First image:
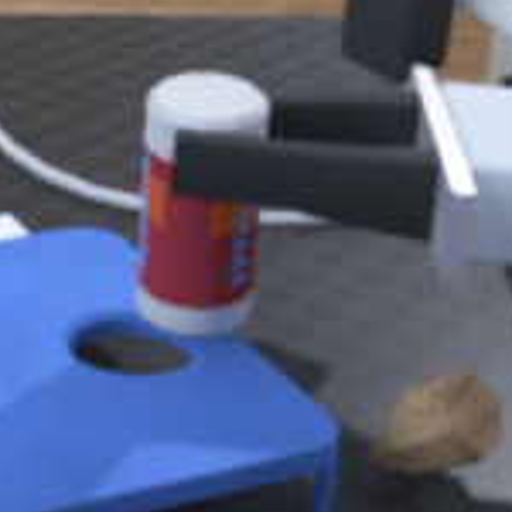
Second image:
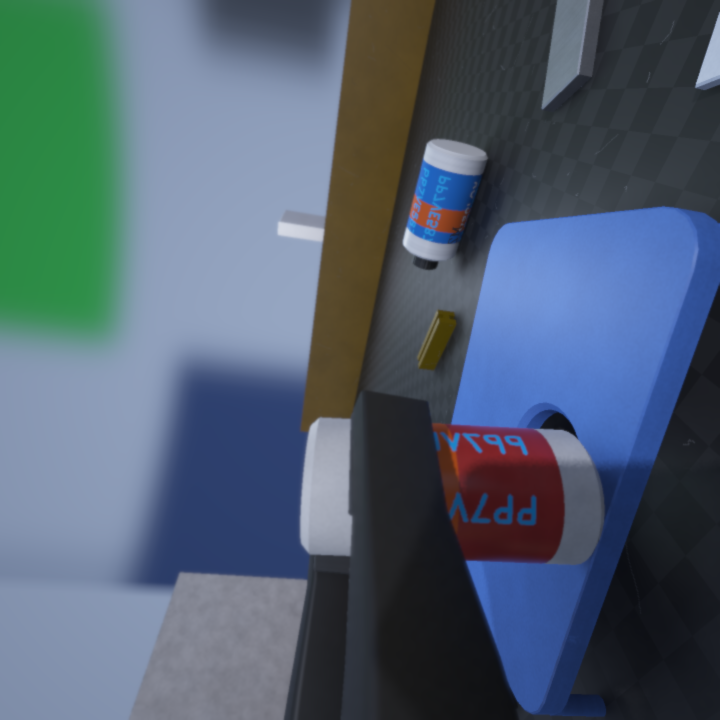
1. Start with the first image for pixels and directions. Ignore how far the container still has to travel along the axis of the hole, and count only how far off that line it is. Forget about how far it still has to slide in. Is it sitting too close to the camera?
No

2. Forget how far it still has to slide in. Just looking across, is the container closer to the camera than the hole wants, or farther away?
farther away

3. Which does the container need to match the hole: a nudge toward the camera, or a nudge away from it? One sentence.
It needs a nudge toward the camera.

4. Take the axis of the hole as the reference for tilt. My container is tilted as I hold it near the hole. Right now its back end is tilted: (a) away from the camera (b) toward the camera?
b

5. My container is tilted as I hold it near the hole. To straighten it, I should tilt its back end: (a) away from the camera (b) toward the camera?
a

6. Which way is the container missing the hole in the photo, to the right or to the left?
It's missing it to the right.

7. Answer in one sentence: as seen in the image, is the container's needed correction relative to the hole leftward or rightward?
Its needed correction is leftward.
